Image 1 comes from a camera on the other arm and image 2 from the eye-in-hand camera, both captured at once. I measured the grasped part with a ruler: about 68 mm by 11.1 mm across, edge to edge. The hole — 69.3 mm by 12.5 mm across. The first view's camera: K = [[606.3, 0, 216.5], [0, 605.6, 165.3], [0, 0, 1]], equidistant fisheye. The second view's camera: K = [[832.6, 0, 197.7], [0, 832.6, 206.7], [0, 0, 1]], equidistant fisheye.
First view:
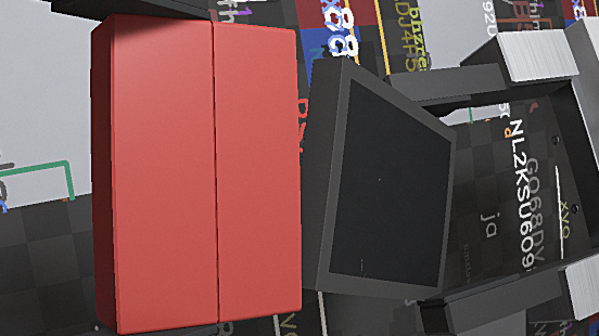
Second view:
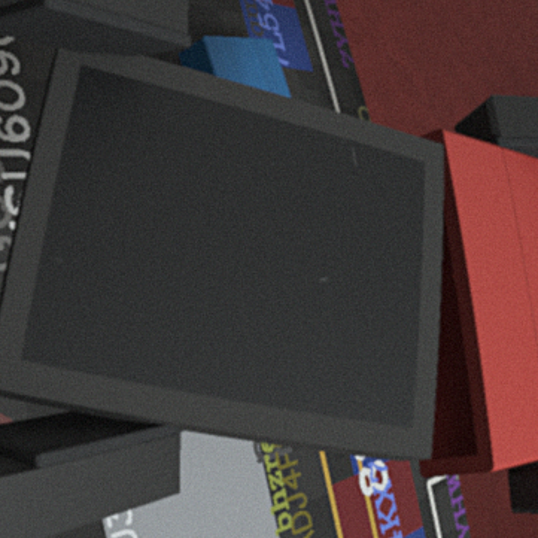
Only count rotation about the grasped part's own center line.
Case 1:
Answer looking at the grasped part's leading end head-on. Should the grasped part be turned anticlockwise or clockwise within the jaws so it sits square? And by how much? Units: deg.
Anticlockwise, 17°

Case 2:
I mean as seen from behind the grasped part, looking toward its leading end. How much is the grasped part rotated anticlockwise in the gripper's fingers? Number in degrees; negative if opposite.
+17
